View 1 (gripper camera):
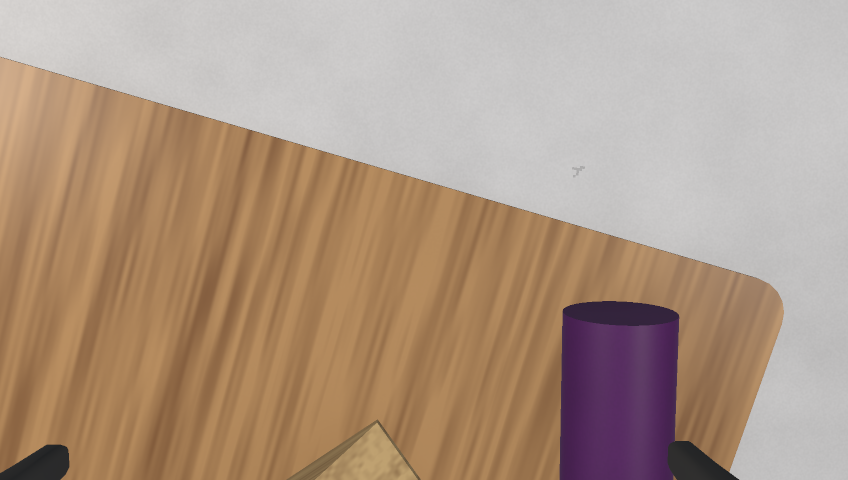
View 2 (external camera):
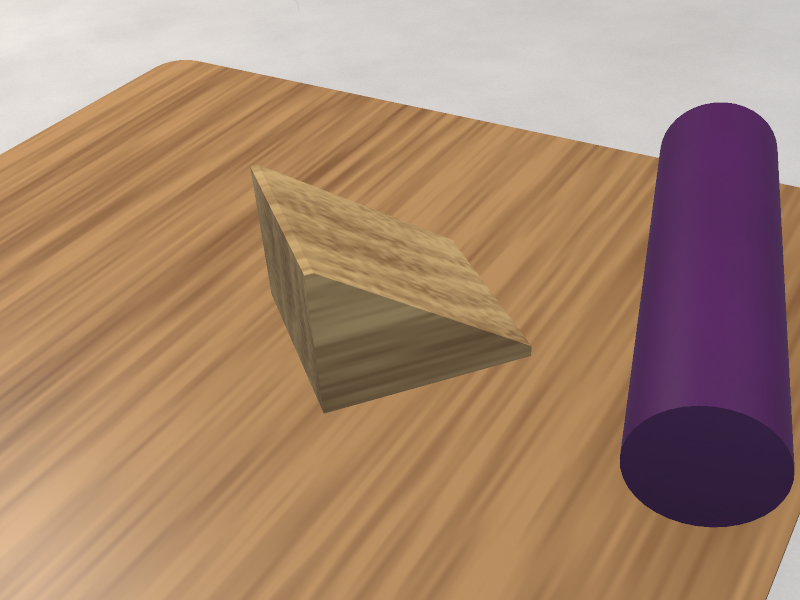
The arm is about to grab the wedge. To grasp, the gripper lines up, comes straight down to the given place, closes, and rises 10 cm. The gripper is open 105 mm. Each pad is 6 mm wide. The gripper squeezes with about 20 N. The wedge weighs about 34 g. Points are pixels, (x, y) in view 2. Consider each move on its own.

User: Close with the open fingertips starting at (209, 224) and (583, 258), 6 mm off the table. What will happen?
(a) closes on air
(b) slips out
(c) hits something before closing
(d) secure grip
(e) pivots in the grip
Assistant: b

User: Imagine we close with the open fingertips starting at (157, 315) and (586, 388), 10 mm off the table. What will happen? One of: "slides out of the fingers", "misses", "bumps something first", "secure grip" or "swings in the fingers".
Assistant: slides out of the fingers
